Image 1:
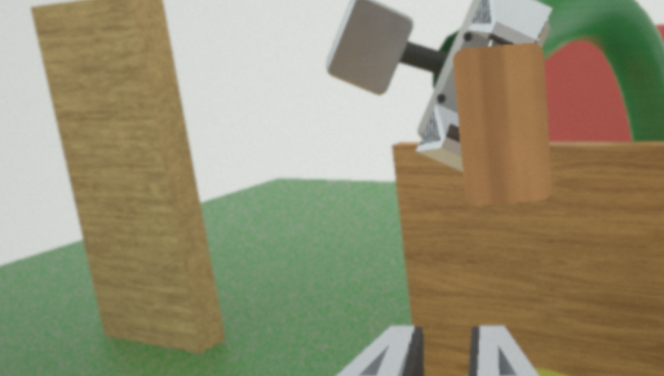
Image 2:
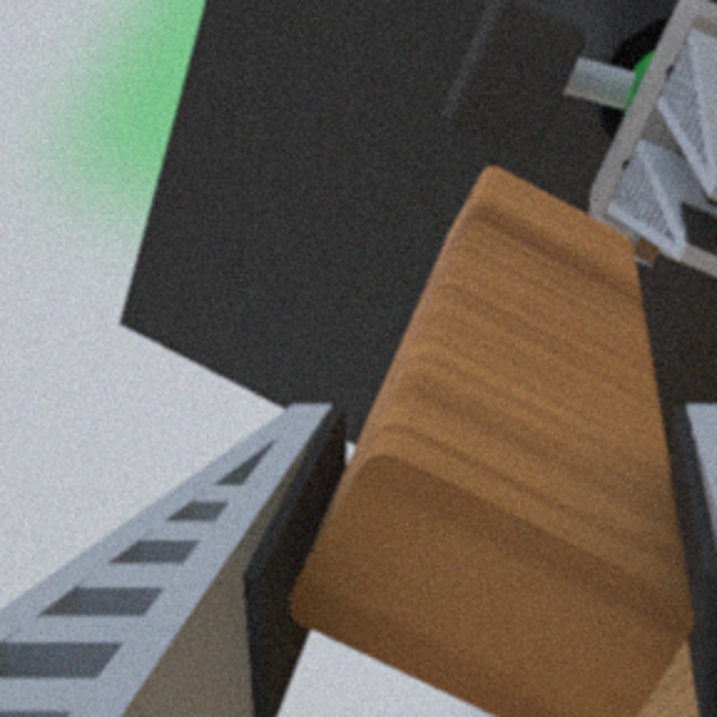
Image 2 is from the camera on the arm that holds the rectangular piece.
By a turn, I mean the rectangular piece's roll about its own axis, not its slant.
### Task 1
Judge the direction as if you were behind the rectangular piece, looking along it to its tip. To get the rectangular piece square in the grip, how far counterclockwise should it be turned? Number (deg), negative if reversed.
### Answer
29
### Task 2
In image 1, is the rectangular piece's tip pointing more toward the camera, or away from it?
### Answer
toward
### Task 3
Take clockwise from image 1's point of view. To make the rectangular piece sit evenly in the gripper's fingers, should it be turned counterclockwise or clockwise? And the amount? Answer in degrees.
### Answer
clockwise, 29°
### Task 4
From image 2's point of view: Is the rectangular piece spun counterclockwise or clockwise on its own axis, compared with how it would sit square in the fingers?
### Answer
clockwise
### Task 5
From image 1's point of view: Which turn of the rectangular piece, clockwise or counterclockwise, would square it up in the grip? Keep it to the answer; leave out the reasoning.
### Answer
clockwise
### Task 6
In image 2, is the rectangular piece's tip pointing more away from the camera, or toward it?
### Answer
away
